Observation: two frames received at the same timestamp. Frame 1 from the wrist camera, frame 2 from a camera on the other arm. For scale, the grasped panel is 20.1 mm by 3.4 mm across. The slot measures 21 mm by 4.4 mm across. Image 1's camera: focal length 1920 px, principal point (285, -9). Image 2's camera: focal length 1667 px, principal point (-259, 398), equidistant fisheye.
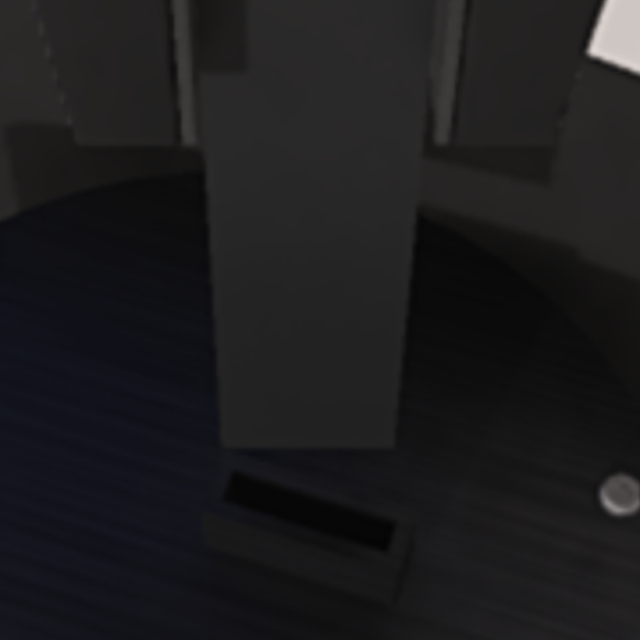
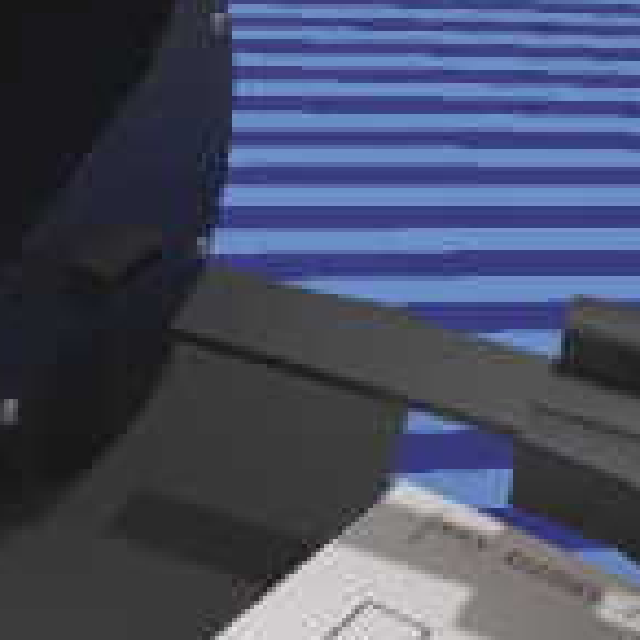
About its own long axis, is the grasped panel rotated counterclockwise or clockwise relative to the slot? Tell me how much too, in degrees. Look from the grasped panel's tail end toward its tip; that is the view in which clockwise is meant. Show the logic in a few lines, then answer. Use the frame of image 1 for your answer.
Across its tip, its midline runs from (222, 435) to (392, 434)
Matched to the slot, that would run from (227, 410) to (389, 460)
So it's rolled about 18° counterclockwise
So: Counterclockwise, 18 degrees
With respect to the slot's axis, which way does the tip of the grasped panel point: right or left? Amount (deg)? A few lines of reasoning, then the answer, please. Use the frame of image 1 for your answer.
Tip at (307, 435)
50 mm back along its center line: (312, 202)
If it were straight, that would be at (312, 202)
The difference has a component of 0.0 px right
At about 10.24 px/mm, that's 0.0 / 10.24 = 0.0 mm
Its tail end leans asin(0.0 / 50) = 0° that way
So: 0 degrees
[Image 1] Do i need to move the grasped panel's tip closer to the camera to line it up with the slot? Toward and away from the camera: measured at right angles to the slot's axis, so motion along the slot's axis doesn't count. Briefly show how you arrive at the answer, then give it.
Image 1: tip at (307, 435), slot at (309, 510)
Image 2: tip at (191, 300), slot at (138, 271)
Let g be the gap along the axis, d the offset away from image 1's camera, and s the offset to the right in image 1
s ≈ -0.4 mm
In image 1 it looks 8.6 mm out along the axis: 0.41 g + 0.91 d = 8.6
In image 2 it looks 11.7 mm out along the axis: 0.93 g + 0.26 d - 0.27 s = 11.7
Solving: g = 11.2 mm, d = 4.4 mm
So: Yes
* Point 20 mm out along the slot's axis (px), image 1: (311, 435)
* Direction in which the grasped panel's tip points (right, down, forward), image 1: [0.00, 0.63, 0.77]
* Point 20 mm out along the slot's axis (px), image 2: (228, 296)
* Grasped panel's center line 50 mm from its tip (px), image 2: (425, 366)
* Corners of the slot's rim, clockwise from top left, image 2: (115, 280), (161, 243), (159, 262), (114, 300)
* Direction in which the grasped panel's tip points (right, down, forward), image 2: [-0.79, -0.27, 0.55]
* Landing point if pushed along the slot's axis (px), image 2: (140, 286)
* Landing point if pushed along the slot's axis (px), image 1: (306, 477)
